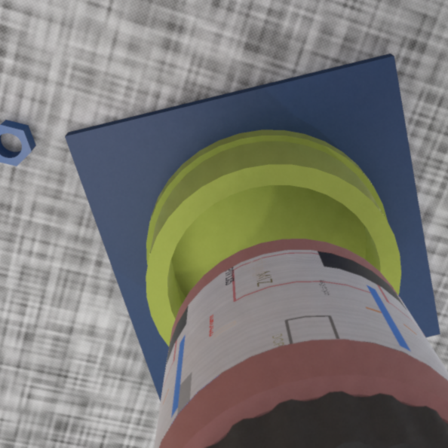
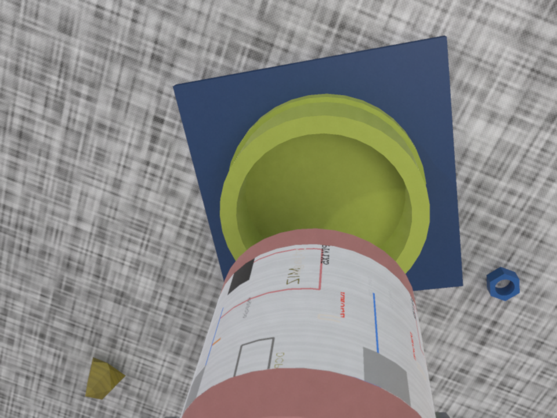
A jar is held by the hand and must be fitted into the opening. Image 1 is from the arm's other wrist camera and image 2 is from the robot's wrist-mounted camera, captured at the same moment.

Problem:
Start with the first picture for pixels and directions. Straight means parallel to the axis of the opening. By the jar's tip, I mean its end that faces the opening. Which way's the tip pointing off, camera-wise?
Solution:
Away from the camera.

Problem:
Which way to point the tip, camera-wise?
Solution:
Toward the camera.

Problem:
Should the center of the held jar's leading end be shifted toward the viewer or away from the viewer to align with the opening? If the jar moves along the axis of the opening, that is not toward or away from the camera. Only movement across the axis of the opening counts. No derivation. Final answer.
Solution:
away

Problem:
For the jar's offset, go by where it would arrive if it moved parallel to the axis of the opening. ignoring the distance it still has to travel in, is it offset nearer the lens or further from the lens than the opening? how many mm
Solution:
nearer the lens, 8.3 mm

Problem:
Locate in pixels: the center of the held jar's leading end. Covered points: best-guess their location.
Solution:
[290, 349]

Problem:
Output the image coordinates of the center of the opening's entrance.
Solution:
[275, 284]

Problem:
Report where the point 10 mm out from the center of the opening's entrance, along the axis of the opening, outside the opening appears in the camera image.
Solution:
[278, 300]

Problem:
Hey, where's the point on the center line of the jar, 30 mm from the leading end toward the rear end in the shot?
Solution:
[305, 418]

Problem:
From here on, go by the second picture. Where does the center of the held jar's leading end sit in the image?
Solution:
[316, 305]

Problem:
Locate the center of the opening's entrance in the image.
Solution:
[322, 218]

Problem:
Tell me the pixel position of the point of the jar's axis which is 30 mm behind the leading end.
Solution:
[311, 380]

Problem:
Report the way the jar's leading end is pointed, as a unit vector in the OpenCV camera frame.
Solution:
[0.11, -0.50, 0.86]

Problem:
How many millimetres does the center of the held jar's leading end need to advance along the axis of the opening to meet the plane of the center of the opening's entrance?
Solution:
47.9 mm

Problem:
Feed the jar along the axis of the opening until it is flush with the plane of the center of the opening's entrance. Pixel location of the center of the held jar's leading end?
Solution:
[322, 238]

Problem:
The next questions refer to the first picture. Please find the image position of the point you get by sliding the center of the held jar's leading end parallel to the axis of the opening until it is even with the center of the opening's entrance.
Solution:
[274, 261]
